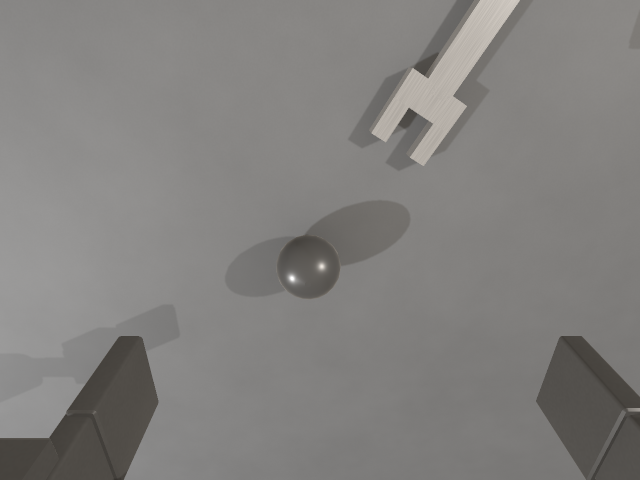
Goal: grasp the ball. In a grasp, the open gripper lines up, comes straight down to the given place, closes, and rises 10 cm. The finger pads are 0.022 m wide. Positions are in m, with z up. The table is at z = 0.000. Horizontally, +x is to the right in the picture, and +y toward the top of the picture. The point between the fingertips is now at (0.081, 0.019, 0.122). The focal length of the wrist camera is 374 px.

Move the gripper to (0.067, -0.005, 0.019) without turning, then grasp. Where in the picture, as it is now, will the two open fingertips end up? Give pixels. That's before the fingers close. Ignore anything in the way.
(209, 262) and (406, 263)

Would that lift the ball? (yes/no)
yes

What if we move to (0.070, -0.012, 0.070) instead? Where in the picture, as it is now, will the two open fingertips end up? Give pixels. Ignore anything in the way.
(187, 335) and (436, 334)

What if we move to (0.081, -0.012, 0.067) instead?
(214, 330) and (459, 329)

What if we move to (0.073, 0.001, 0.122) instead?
(136, 416) and (503, 414)

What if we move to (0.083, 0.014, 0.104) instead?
(182, 340) and (517, 340)

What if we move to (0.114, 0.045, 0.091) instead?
(278, 234) and (615, 235)

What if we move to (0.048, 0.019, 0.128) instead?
(14, 388) and (432, 387)

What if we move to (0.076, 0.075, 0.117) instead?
(87, 165) and (578, 168)

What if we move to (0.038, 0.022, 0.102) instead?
(37, 318) and (380, 318)
